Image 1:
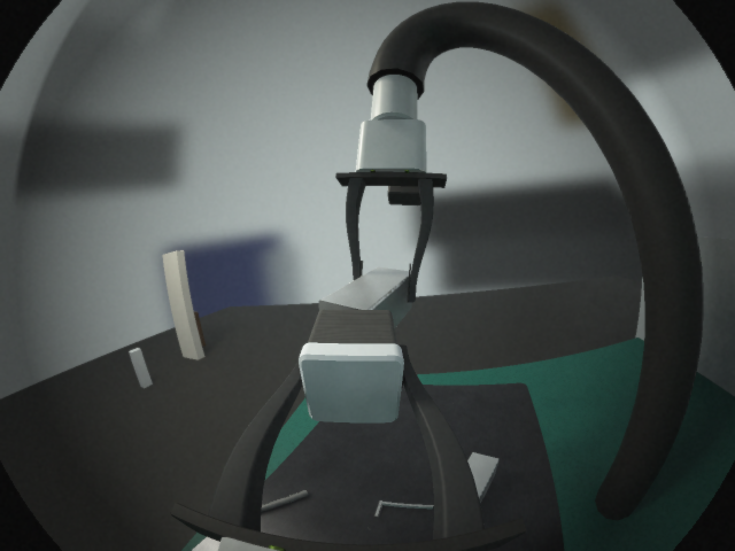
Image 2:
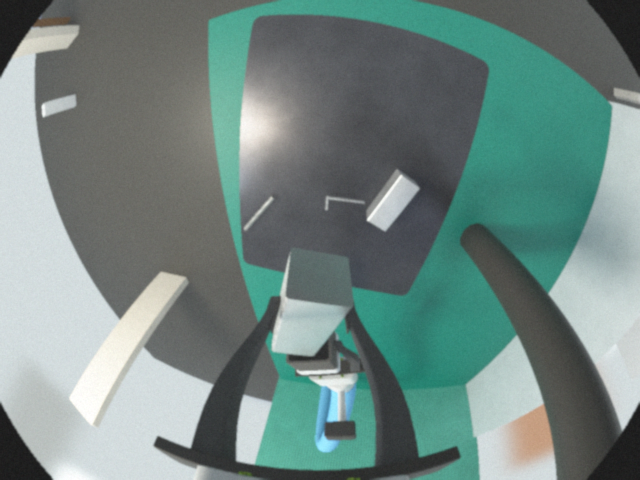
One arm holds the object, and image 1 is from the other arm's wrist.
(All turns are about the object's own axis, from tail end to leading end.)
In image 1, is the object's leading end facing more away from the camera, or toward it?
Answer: Toward
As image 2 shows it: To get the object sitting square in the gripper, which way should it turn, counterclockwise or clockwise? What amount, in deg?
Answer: 0 deg
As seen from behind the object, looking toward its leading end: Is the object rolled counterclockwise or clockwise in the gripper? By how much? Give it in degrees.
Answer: 0 deg
